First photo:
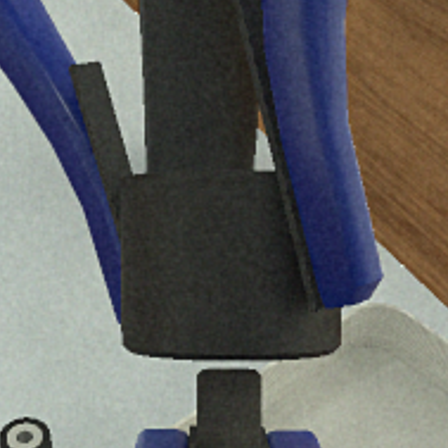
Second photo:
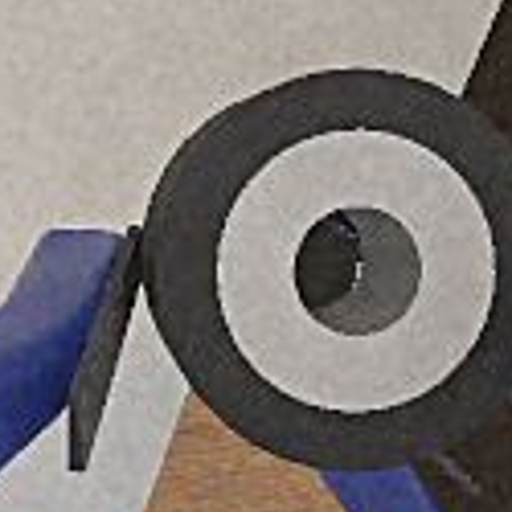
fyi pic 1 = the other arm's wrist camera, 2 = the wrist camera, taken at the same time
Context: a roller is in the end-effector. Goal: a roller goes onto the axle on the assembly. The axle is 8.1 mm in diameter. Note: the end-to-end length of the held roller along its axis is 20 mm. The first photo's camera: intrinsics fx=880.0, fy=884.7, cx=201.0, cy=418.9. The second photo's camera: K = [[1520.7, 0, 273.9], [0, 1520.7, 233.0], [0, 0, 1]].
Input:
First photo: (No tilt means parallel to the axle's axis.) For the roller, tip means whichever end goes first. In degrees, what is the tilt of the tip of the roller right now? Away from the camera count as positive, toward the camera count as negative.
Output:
+11°
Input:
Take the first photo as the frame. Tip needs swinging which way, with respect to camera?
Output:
Toward the camera.
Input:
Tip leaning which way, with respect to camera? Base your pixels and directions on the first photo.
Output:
Away from the camera.
